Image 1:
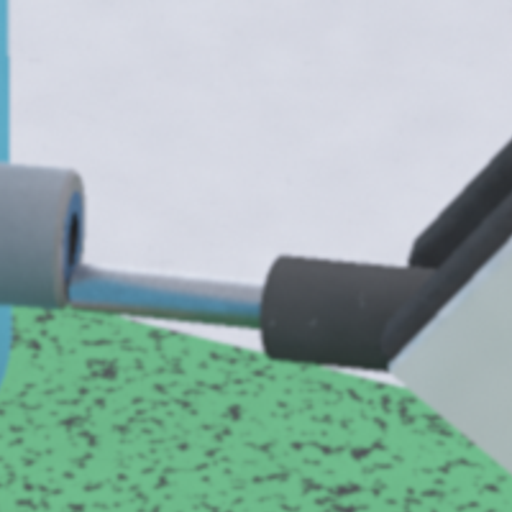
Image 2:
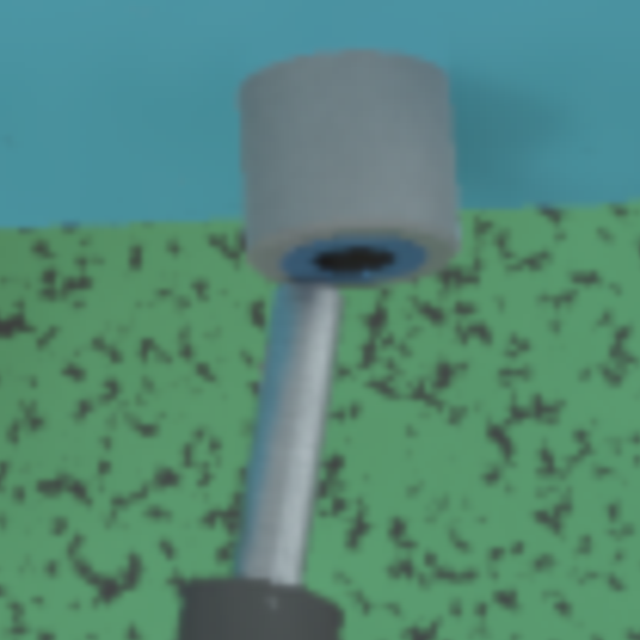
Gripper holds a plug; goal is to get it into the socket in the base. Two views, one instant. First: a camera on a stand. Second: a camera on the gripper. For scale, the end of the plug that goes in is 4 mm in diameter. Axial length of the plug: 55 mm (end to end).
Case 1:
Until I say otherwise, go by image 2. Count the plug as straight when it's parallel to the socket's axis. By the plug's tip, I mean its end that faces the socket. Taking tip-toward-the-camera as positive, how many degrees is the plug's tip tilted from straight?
-4 degrees

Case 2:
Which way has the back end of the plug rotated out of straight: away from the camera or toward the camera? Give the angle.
Toward the camera, 4°

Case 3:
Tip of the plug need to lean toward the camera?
Yes

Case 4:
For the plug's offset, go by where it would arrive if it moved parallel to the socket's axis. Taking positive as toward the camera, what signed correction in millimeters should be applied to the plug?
+3.1 mm

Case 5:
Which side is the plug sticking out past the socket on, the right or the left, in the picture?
left

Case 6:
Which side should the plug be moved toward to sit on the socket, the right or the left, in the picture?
right

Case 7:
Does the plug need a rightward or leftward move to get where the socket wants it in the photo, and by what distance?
Rightward, 2.4 mm

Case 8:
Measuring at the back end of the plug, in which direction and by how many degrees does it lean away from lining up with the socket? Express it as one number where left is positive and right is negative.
+11°

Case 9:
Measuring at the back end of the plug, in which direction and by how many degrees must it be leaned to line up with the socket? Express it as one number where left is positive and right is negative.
-11°

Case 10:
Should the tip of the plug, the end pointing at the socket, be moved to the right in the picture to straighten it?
No
